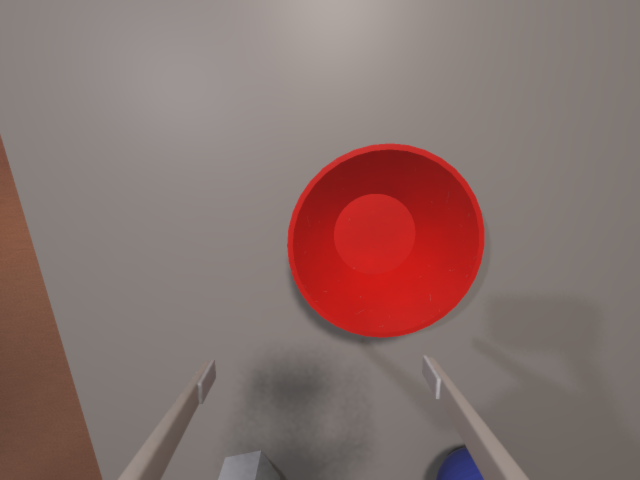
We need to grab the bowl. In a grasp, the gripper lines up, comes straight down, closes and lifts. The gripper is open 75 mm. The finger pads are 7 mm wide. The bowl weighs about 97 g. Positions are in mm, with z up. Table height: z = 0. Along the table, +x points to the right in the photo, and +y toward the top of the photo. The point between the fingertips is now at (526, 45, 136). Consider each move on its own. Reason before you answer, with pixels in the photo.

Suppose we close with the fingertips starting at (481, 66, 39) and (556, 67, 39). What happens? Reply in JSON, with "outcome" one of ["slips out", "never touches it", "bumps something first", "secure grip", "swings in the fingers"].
Open fingertips: (247, 251) and (364, 249)
Their height above the table: 39 mm
Way in: clear.
The fingers overlap it by 6 mm from their tips.
Width at the pads: 7 mm
Once gripped, the pads press on it about 20° from head-on.
Weight: about 97 g
Center of mass: (378, 238), 59 mm horizontally from the middle of where it's gripped
That's more twist than the pads can resist.
Answer: {"outcome": "swings in the fingers"}

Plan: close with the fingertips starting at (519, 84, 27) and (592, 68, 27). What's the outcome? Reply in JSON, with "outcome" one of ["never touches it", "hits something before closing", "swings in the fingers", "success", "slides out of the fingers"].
Open fingertips: (306, 221) and (414, 245)
Their height above the table: 27 mm
Way in: a finger hits the bowl at (301, 226).
Answer: {"outcome": "hits something before closing"}

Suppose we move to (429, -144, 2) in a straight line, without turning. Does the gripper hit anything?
Path of the gripper's tip: (319, 366) to (206, 477)
Height above the table: 136 mm to 2 mm
After 218 mm, a finger hits the pentagonal block at (259, 474).
Answer: Yes

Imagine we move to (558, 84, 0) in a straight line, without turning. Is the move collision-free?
Path of the gripper's tip: (319, 366) to (360, 216)
Height above the table: 136 mm to 0 mm
After 99 mm, a finger hits the bowl at (291, 250).
Answer: No.
